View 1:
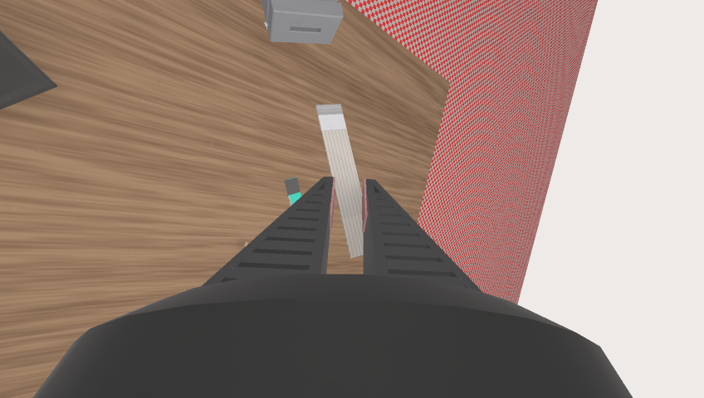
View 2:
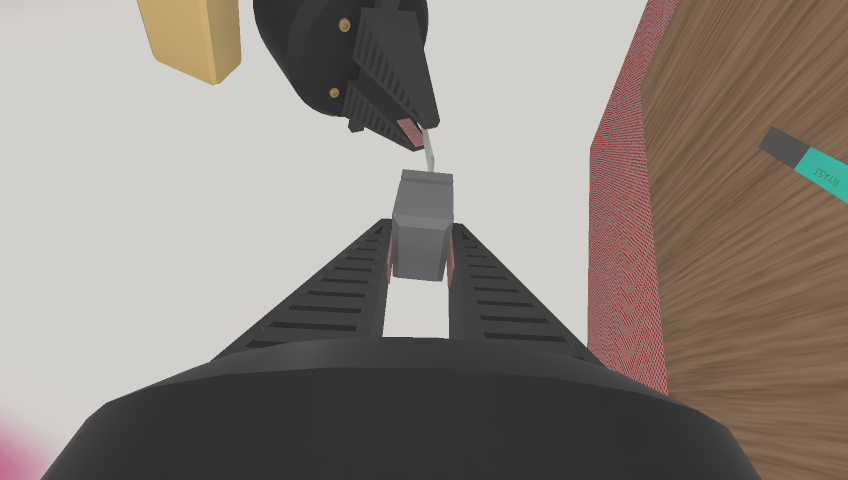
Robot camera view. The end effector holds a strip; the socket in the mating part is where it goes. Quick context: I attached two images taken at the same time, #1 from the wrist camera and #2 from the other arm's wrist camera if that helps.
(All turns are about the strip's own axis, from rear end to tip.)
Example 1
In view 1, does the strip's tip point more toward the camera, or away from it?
away
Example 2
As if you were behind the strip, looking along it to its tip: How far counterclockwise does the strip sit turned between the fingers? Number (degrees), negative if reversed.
-17
